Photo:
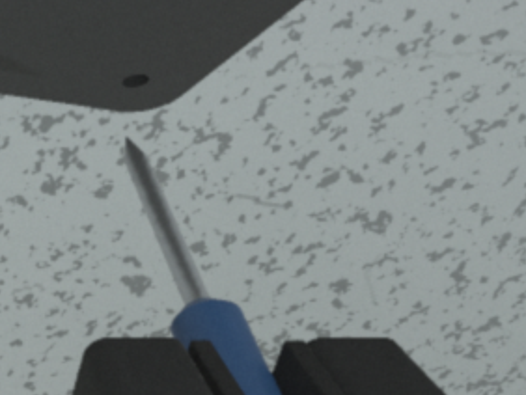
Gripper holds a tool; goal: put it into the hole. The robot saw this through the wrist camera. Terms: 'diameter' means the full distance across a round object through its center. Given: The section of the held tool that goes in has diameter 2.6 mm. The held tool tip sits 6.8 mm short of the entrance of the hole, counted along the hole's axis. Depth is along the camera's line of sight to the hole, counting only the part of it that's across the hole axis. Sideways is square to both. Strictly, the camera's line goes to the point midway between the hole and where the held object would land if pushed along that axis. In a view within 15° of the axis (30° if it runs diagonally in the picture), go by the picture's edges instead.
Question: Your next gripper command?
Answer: Tilt the tool's rear end 9 degrees to the left and 16 degrees further from the camera, pivoting on its tip. Shift the tool 2.1 mm to the right and 1.2 mm nearer to the camera. Then slide it straight in.
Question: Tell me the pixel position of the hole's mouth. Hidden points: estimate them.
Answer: [135, 80]
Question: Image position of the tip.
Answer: [126, 137]
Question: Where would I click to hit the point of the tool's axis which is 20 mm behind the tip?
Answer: [180, 263]
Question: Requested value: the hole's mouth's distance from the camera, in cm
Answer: 15.3 cm
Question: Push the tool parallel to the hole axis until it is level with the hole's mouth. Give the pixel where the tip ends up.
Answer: [117, 89]
